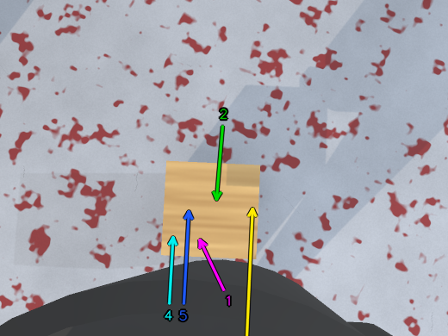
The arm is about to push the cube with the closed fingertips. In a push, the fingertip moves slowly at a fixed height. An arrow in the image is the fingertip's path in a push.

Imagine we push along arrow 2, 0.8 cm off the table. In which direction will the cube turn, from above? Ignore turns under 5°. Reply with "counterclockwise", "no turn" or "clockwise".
no turn
